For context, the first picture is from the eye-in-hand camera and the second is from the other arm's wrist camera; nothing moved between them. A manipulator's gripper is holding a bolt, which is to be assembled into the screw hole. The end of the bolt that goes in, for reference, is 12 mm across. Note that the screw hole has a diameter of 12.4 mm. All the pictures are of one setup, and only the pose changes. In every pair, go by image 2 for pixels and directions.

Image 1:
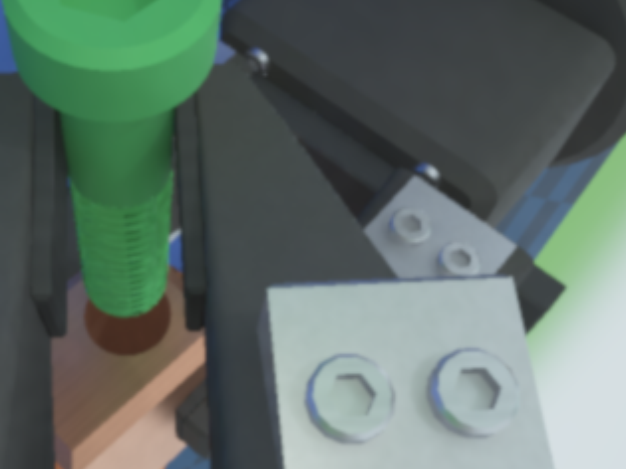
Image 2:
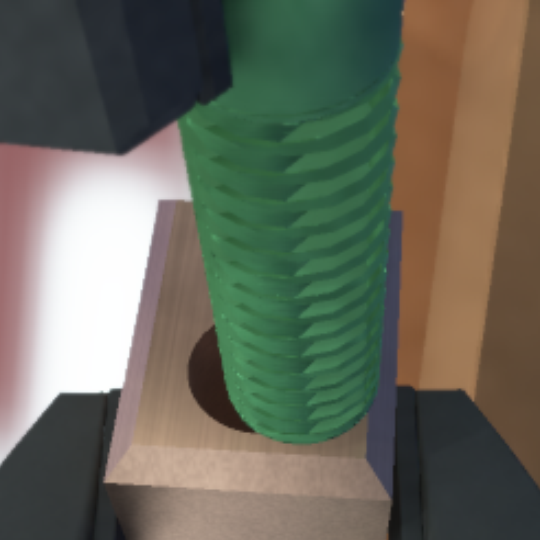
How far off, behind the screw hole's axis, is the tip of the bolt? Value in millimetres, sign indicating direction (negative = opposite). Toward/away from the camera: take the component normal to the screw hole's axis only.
-3.1
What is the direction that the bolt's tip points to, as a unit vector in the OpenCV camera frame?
[0.05, 0.43, 0.90]

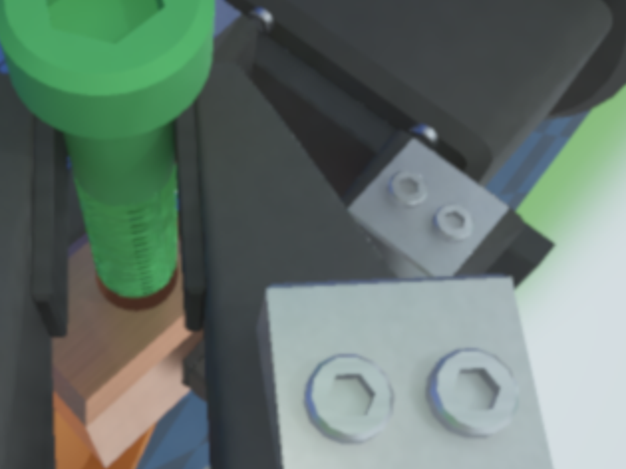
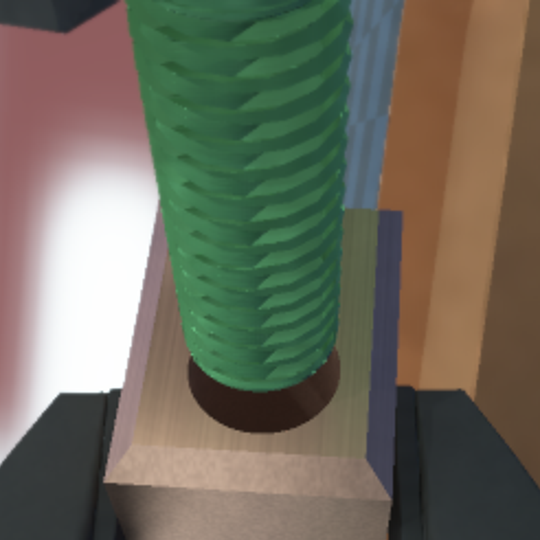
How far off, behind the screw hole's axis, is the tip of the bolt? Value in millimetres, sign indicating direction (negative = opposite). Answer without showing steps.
0.0
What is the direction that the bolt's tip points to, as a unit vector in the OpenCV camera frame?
[0.02, 0.46, 0.89]

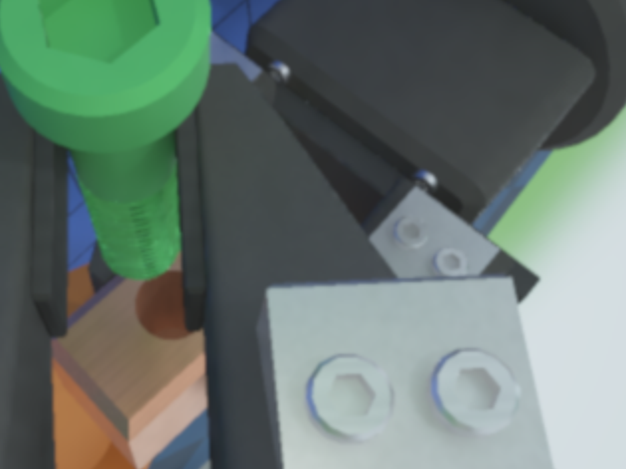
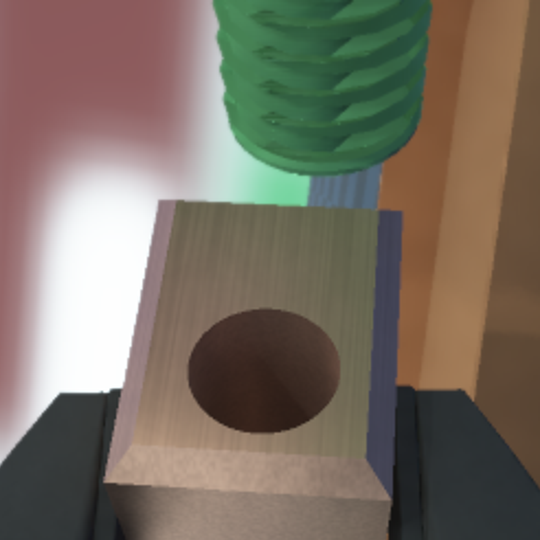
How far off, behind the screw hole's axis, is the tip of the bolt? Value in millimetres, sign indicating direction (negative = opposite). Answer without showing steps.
1.4
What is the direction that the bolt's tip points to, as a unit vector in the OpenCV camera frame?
[0.04, 0.50, 0.87]

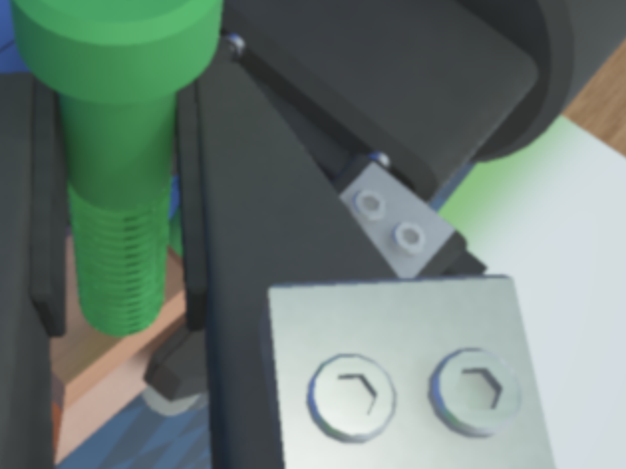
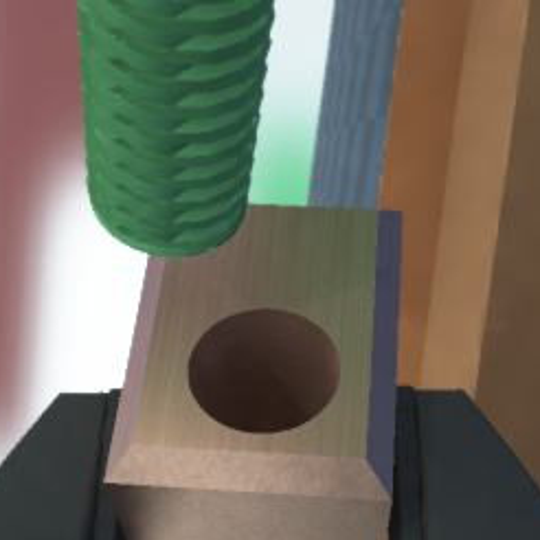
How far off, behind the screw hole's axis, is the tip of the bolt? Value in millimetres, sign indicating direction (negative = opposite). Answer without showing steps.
8.2
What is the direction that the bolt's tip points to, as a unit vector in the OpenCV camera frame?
[-0.14, 0.44, 0.89]

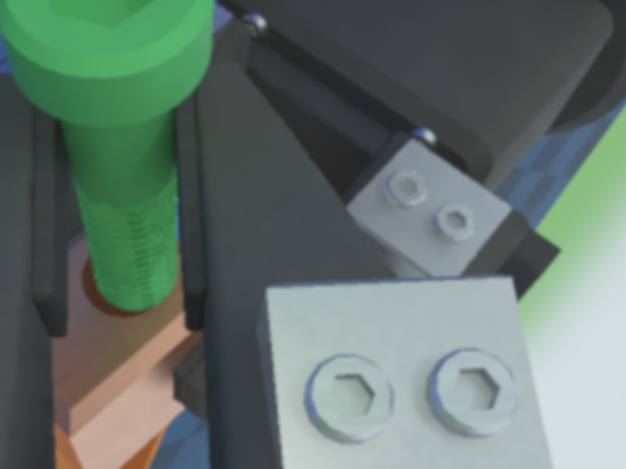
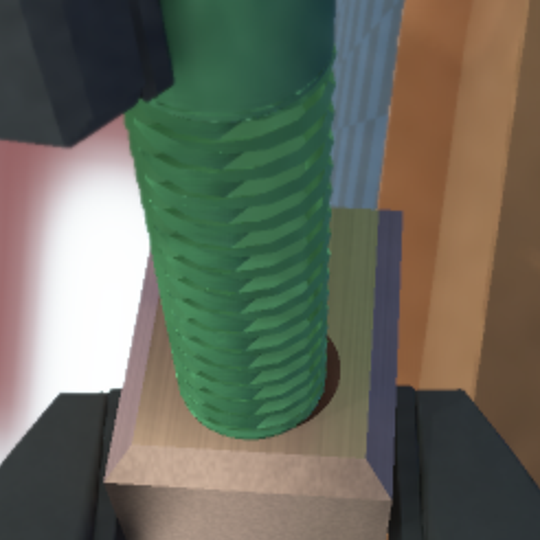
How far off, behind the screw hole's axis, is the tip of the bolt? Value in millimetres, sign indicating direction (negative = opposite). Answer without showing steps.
-1.2
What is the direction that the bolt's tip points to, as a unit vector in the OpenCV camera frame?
[0.02, 0.46, 0.89]

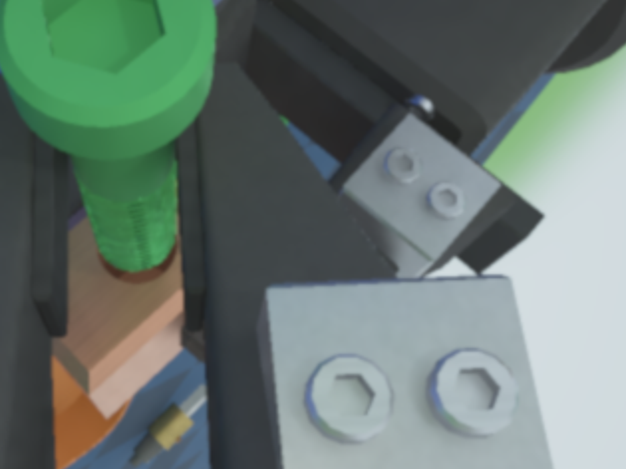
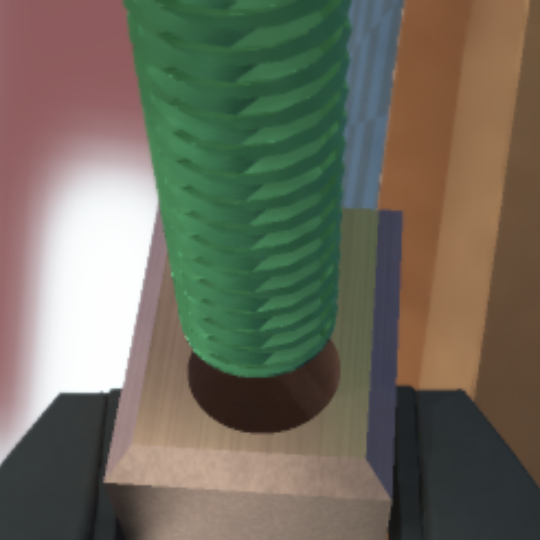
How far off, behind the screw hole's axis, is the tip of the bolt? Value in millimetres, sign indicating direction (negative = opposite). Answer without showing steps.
0.1
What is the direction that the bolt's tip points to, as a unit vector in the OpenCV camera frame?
[0.02, 0.46, 0.89]
